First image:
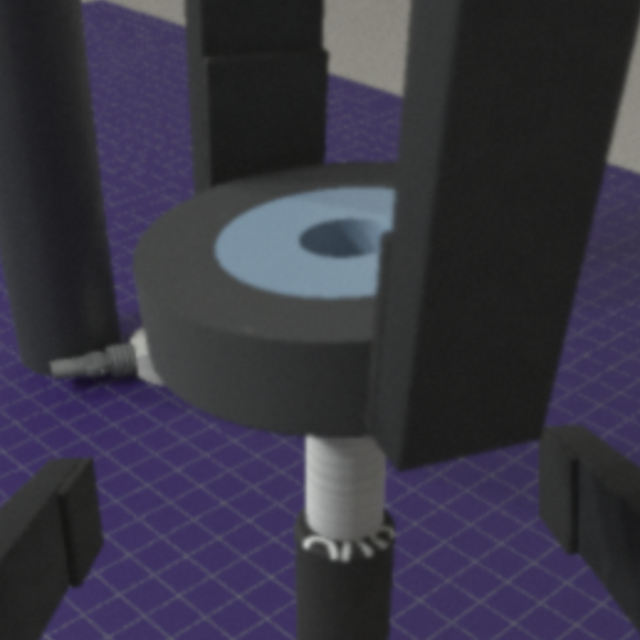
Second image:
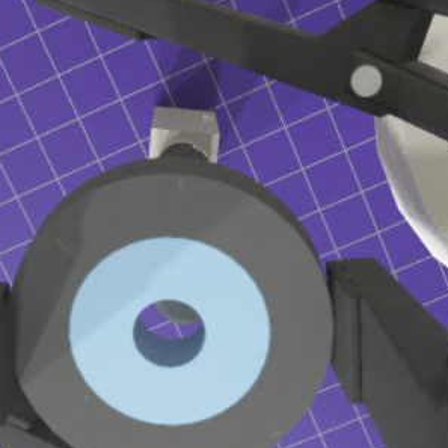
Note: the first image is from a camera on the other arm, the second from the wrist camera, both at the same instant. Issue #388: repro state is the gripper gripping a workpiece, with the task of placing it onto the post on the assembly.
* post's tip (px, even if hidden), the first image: (346, 403)
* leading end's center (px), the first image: (350, 329)
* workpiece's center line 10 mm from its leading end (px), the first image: (346, 245)
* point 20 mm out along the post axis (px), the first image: (349, 241)
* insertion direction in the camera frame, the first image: [0.00, 0.78, 0.63]
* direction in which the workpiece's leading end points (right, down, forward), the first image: [0.06, 0.79, 0.61]
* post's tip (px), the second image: (184, 297)
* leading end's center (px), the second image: (172, 307)
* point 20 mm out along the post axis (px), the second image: (185, 338)
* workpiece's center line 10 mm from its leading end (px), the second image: (169, 331)
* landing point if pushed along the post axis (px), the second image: (172, 291)
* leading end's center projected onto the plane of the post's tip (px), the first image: (349, 393)
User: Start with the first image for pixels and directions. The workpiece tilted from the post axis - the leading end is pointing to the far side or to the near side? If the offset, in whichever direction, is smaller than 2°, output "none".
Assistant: none
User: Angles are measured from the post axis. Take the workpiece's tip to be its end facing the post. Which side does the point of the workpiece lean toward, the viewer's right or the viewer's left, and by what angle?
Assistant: The viewer's right, 3°
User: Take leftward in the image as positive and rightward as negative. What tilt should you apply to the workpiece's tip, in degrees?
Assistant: 3°
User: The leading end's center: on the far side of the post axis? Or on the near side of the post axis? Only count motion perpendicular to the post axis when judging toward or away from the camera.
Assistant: far side
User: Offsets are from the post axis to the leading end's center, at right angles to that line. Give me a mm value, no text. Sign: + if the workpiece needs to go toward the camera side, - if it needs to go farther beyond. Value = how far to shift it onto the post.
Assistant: 2.1
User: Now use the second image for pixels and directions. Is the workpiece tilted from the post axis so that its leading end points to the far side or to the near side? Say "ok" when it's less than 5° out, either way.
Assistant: ok
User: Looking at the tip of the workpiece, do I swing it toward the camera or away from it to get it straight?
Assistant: Away
